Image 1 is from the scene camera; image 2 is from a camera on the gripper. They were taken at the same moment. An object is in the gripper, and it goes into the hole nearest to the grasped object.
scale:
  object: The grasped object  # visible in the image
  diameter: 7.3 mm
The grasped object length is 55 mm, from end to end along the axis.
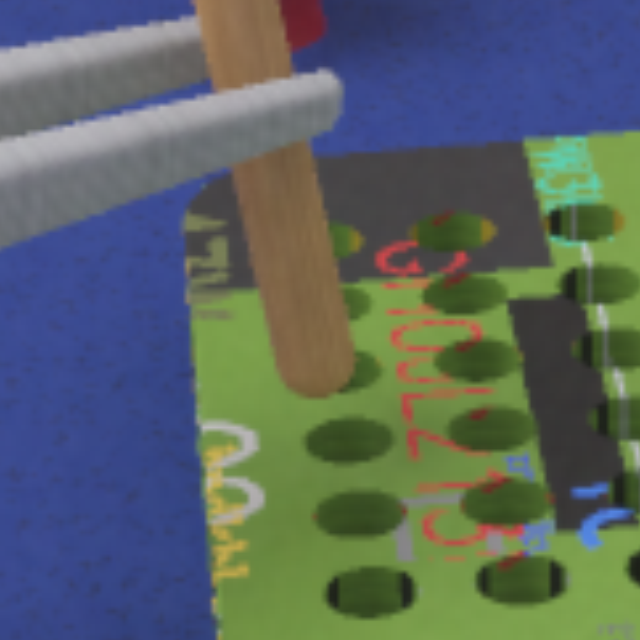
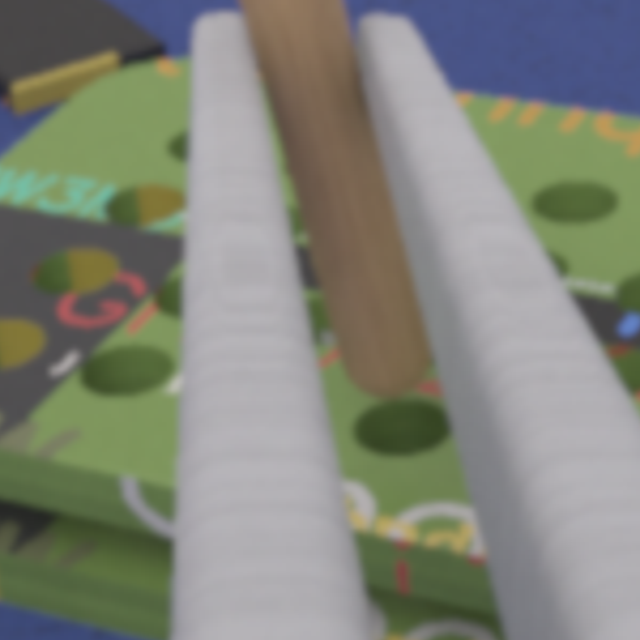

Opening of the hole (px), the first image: [349, 440]
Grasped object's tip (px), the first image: [323, 394]
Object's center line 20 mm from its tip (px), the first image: [278, 193]
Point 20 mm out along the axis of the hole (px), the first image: [338, 244]
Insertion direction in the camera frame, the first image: [0.04, 0.95, 0.30]
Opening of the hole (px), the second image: [402, 427]
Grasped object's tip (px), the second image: [395, 387]
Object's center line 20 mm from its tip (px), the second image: [341, 185]
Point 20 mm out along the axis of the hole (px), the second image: [385, 214]
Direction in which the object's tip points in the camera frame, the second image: [0.22, 0.84, 0.50]
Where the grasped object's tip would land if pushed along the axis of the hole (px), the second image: [400, 443]
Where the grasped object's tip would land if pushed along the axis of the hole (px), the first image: [326, 446]
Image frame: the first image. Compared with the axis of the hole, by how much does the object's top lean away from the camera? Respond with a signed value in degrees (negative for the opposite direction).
4
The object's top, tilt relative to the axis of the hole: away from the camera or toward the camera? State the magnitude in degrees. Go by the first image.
4° away
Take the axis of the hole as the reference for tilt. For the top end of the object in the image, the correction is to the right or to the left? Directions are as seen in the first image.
right
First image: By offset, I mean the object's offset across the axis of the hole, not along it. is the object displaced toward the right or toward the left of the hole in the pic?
toward the left
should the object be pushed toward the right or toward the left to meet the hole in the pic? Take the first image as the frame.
toward the right
